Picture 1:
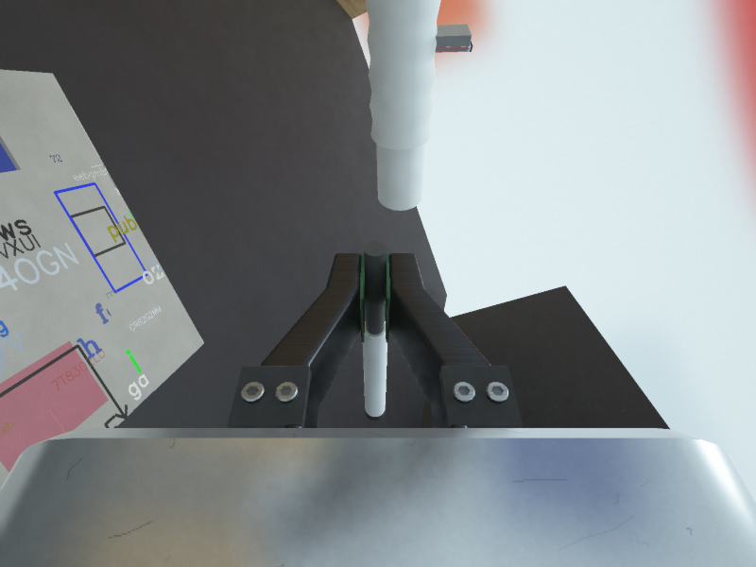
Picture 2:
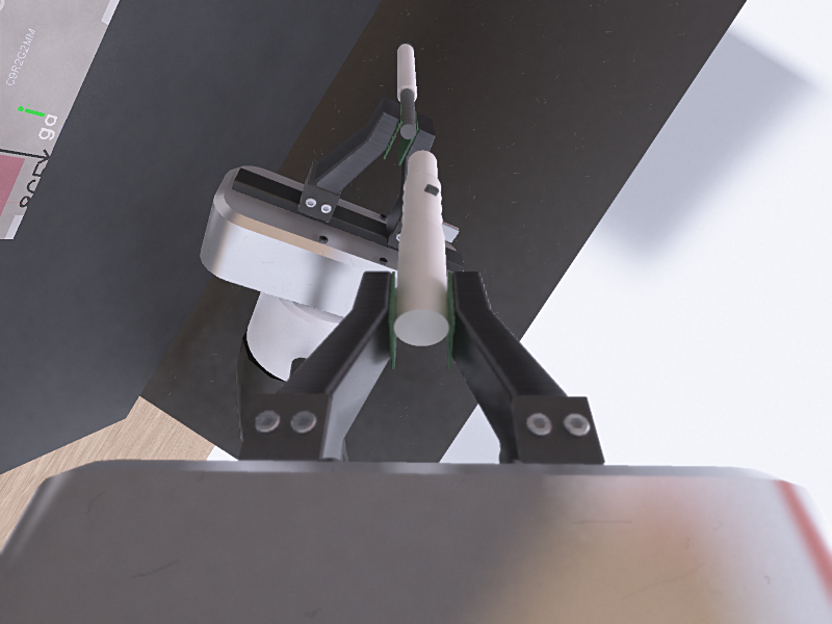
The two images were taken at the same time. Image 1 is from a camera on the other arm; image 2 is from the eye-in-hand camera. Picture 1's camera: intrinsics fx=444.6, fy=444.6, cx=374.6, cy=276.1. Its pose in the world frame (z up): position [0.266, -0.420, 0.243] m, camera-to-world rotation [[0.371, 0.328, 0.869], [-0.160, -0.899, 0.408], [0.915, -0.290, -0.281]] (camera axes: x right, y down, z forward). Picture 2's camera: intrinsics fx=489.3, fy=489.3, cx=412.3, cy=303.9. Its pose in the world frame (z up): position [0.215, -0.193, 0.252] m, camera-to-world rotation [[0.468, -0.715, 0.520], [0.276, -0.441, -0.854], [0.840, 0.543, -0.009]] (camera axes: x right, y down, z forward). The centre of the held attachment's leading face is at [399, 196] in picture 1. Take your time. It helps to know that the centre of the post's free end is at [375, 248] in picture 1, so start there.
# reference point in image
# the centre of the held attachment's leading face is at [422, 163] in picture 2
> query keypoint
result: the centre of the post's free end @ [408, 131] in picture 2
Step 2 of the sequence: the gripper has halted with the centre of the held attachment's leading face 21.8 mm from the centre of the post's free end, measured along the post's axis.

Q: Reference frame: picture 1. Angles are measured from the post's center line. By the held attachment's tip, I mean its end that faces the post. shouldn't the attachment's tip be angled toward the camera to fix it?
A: yes
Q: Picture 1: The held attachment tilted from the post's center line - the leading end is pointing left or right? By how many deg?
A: right, 2°
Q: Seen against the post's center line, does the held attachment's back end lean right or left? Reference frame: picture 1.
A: left
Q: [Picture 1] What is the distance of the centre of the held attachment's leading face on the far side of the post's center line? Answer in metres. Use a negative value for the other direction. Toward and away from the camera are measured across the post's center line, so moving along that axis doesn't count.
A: -0.0012
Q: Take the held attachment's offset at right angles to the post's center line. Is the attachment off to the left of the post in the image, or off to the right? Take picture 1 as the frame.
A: It's off to the right.
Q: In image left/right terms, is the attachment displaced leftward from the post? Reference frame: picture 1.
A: No
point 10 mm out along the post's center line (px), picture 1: [375, 225]
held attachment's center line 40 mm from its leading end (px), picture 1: [402, 53]
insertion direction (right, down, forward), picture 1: [0.00, 0.68, 0.73]
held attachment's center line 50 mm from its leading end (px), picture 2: [422, 232]
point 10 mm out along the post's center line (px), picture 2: [408, 141]
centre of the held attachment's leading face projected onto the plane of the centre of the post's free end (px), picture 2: [420, 140]
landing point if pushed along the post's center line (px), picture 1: [397, 251]
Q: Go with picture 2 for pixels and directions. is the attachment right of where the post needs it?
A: yes
